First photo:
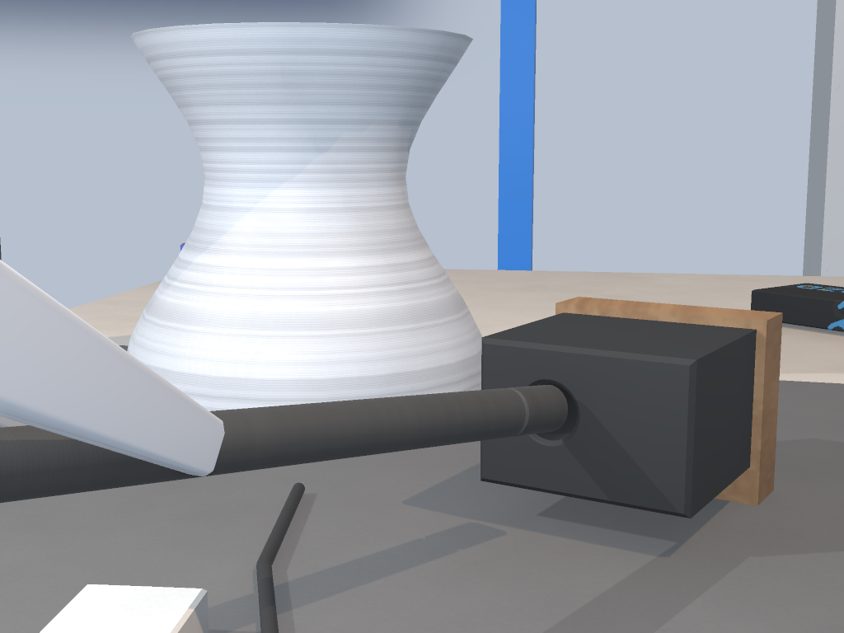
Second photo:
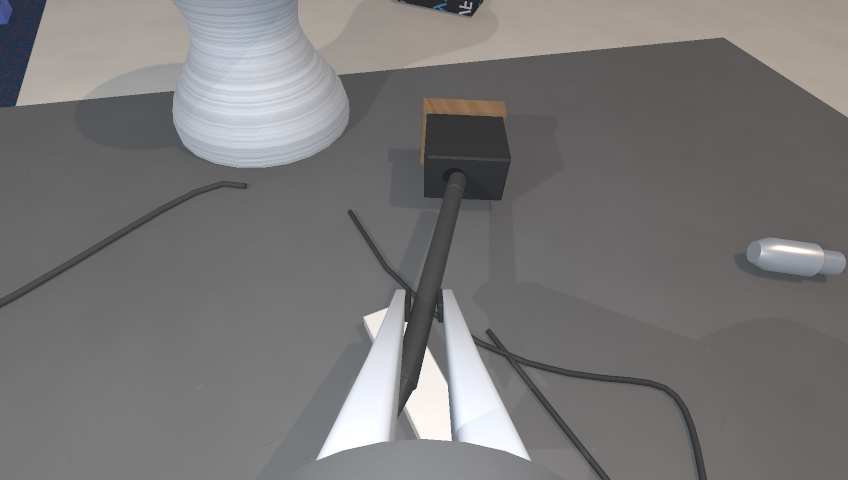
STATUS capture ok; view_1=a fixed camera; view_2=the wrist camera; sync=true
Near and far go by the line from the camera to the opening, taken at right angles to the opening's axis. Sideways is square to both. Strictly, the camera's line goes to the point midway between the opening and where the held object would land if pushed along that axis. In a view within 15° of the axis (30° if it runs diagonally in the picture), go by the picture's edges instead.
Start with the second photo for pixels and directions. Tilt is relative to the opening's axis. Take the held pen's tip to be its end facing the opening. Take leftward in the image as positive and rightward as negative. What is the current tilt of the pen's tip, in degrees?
-11°
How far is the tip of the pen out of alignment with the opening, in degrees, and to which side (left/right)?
11 degrees, right
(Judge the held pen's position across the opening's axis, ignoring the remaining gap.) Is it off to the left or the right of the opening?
right
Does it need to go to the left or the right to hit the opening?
left
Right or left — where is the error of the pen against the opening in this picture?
Right
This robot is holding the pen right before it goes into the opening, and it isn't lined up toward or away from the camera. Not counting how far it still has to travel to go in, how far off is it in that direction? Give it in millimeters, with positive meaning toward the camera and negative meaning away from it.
+1.3 mm
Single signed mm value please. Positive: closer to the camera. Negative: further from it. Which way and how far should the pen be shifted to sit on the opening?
-1.3
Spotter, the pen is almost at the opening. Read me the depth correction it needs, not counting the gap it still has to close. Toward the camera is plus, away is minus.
-1.3 mm
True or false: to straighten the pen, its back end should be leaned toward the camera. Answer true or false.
false
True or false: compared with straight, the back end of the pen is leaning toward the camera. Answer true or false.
true
